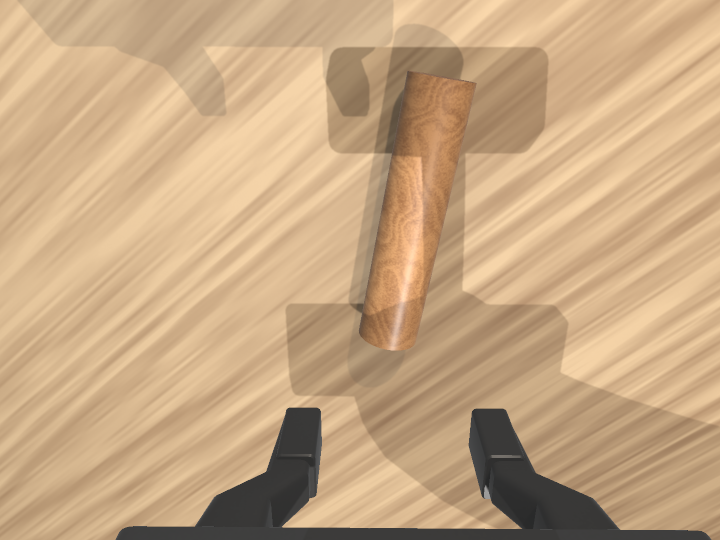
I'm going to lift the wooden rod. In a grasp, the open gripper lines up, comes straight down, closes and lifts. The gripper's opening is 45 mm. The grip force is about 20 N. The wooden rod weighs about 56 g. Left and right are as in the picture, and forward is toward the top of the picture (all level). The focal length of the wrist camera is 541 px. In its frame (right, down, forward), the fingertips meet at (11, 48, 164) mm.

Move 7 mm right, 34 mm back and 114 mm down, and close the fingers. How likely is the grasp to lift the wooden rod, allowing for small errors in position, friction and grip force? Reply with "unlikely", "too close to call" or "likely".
likely

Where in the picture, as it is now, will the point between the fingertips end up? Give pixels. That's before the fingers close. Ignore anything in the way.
(395, 338)

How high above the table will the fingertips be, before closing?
16 mm

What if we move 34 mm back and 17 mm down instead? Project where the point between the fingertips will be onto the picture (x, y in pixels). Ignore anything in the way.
(390, 473)

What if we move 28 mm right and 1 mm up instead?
(487, 429)

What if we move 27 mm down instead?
(391, 376)

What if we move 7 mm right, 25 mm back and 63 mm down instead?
(402, 378)
